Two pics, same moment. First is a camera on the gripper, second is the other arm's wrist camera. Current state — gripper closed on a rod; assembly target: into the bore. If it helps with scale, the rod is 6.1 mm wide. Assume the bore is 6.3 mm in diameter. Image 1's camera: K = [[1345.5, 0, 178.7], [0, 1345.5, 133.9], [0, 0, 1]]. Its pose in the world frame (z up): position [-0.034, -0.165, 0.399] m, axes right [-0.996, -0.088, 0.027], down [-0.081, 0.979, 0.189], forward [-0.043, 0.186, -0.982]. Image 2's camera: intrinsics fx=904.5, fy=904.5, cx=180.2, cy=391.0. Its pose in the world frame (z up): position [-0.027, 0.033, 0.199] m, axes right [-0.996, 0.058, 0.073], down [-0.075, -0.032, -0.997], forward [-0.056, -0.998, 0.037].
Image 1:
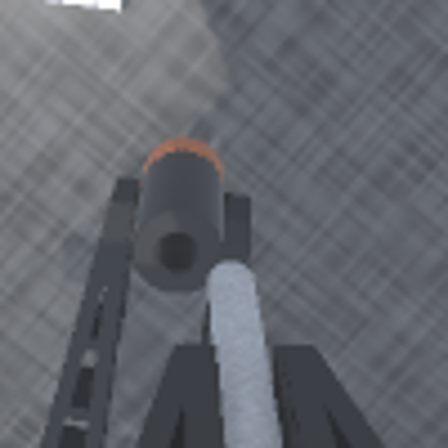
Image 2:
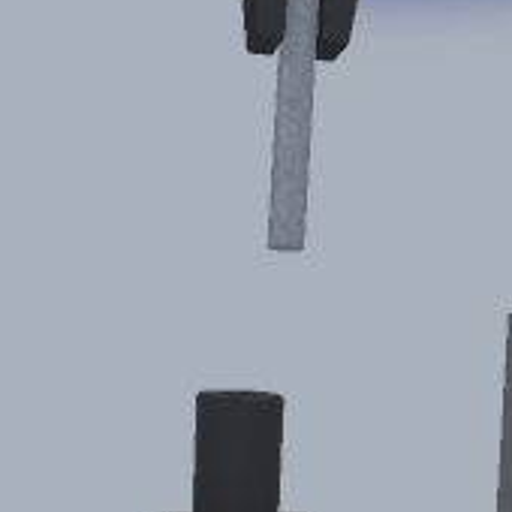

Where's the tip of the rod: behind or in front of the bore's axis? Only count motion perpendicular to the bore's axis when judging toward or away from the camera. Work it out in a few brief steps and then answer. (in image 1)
Image 1: tip at [230, 283], bore at [177, 253]
Image 2: tip at [285, 248], bore at [240, 393]
Let g be the gap along the axis, d the offset away from image 1's camera, and s the offset to the right in image 1
s ≈ 7.6 mm
In image 1 it looks 3.4 mm out along the axis: 0.4 g + 0.92 d - 0.04 s = 3.4
In image 2 it looks 24.1 mm out along the axis: 0.99 g - 0.1 d + 0.02 s = 24.1
Solving: g = 23.6 mm, d = -6.2 mm
So: in front
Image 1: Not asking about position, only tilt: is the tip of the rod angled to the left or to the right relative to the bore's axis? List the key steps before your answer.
Tip at [230, 283]
30 mm back along its center line: [242, 376]
If it were straight, that would be at [232, 397]
The difference has a component of 8.9 px to the right
At about 9.07 px/mm, that's 8.9 / 9.07 = 1.0 mm
Its back end leans asin(1.0 / 30) = 2° that way, so its tip points to the left
So: left
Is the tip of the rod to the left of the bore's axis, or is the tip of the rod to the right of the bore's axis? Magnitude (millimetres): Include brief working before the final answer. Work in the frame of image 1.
Tip at [230, 283], bore at [177, 253]
Gap along the axis ≈ 23.4 mm
Pushed straight in, it lands at [229, 216]
Its miss has a component of 51.1 px to the right
Scale that way ≈ 6.71 px/mm
Offset = 51.1 / 6.71 = 7.6 mm
So: right, 7.6 mm
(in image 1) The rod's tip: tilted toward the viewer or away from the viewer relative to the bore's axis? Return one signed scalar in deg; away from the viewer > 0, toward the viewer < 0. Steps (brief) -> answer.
Tip at [230, 283]
30 mm back along its center line: [242, 376]
If it were straight, that would be at [232, 397]
The difference has a component of 20.9 px toward the viewer
At about 8.07 px/mm, that's 20.9 / 8.07 = 2.6 mm
Its back end leans asin(2.6 / 30) = 5° that way, so its tip points away from the viewer
So: +5
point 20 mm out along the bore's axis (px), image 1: [172, 311]
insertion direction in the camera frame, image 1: [0.03, -0.31, 0.95]
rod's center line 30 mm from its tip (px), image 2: [296, 65]
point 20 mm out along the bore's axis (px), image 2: [245, 266]
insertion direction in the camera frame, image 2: [-0.04, 0.99, 0.10]
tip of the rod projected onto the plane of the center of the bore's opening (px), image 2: [279, 391]
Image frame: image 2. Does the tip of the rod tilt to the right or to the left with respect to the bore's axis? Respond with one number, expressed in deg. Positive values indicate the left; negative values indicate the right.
+1
